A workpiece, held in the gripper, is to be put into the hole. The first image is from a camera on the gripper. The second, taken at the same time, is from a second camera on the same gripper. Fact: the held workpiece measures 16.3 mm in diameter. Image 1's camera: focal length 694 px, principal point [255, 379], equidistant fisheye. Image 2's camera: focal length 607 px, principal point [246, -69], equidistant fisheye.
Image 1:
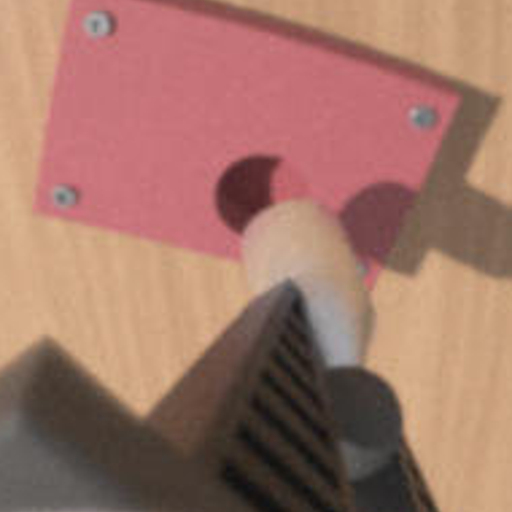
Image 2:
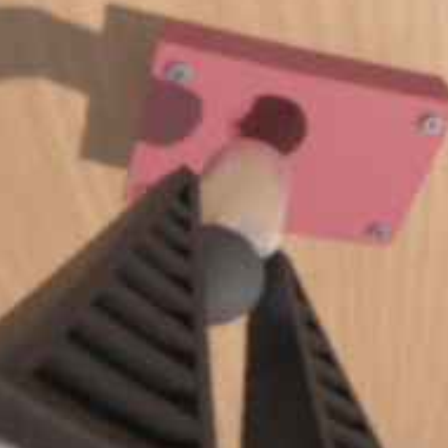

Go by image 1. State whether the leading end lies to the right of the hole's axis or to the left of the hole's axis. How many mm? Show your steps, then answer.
Leading end at [292, 237], hole at [261, 198]
Gap along the axis ≈ 15.8 mm
Pushed straight in, it lands at [288, 195]
Its miss has a component of 26.4 px to the right
Scale that way ≈ 5.67 px/mm
Offset = 26.4 / 5.67 = 4.7 mm
=> right, 4.7 mm
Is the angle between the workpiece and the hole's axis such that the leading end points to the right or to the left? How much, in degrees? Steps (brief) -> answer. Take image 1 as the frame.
Leading end at [292, 237]
30 mm back along its center line: [338, 394]
If it were straight, that would be at [302, 356]
The difference has a component of 36.7 px to the right
At about 7.9 px/mm, that's 36.7 / 7.9 = 4.6 mm
Its tail end leans asin(4.6 / 30) = 9° that way, so its leading end points to the left
=> left, 9°
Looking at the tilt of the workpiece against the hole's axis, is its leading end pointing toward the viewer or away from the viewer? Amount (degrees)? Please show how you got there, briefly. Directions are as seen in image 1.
Leading end at [292, 237]
30 mm back along its center line: [338, 394]
If it were straight, that would be at [302, 356]
The difference has a component of 46.5 px away from the viewer
At about 6.04 px/mm, that's 46.5 / 6.04 = 7.7 mm
Its tail end leans asin(7.7 / 30) = 15° that way, so its leading end points toward the viewer
=> toward, 15°
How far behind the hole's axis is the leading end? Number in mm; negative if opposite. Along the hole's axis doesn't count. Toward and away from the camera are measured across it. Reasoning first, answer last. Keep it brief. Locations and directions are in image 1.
Image 1: leading end at [292, 237], hole at [261, 198]
Image 2: leading end at [247, 178], hole at [267, 128]
Let g be the gap along the axis, d the offset away from image 1's camera, and s the offset to the right in image 1
s ≈ 4.7 mm
In image 1 it looks 6.3 mm out along the axis: 0.43 g + 0.9 d - 0.04 s = 6.3
In image 2 it looks 9.1 mm out along the axis: 0.55 g - 0.83 d - 0.01 s = 9.1
Solving: g = 16.0 mm, d = -0.4 mm
=> -0.4
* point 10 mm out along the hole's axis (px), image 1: [262, 224]
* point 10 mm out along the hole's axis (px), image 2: [270, 156]
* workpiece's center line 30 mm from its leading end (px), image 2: [216, 259]
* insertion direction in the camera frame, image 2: [-0.03, -0.25, 0.97]
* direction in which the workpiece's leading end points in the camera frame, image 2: [0.15, -0.01, 0.99]
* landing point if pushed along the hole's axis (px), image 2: [245, 132]
